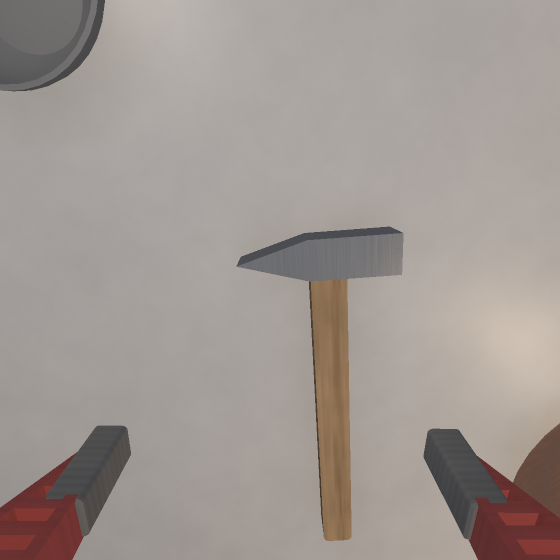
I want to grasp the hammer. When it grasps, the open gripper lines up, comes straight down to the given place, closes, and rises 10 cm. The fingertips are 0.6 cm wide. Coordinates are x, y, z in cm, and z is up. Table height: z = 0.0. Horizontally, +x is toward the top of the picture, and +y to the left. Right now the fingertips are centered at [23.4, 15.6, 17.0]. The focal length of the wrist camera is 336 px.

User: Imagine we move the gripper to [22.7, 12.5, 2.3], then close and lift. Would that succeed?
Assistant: No

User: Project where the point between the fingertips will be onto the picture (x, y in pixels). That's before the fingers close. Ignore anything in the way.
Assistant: [325, 282]
